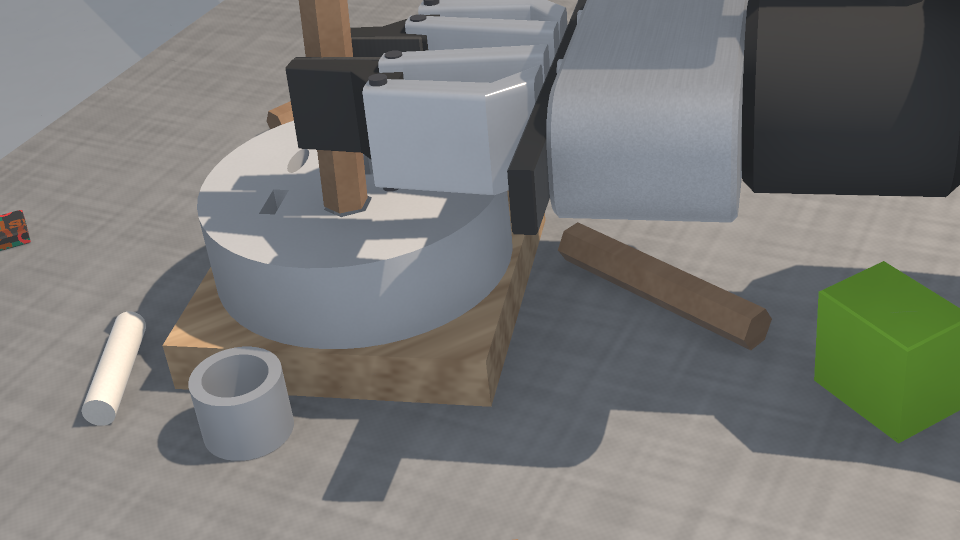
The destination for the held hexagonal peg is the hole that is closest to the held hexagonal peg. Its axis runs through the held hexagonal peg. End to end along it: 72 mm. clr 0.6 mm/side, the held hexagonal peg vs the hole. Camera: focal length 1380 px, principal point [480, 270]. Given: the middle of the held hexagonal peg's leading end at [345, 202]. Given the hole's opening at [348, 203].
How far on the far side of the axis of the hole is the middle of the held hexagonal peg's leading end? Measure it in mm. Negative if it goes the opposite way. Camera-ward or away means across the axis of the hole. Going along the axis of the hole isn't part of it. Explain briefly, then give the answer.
Tip at [345, 202], hole at [348, 203]
Gap along the axis ≈ 0.5 mm
Pushed straight in, it lands at [346, 203]
Its miss has a component of 0.3 px farther from the camera
Scale that way ≈ 1.82 px/mm
Offset = 0.3 / 1.82 = 0.2 mm
=> +0.2
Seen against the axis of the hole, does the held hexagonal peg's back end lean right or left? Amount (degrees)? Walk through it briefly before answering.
Tip at [345, 202]
50 mm back along its center line: [327, 38]
If it were straight, that would be at [316, 41]
The difference has a component of 11.0 px right
At about 3.8 px/mm, that's 11.0 / 3.8 = 2.9 mm
Its back end leans asin(2.9 / 50) = 3° that way, so its tip points left
=> 3° right
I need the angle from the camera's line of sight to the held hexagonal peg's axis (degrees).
60
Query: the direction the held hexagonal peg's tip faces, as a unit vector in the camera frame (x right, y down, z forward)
[0.04, 0.84, 0.55]
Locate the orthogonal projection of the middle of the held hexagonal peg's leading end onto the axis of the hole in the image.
[347, 202]
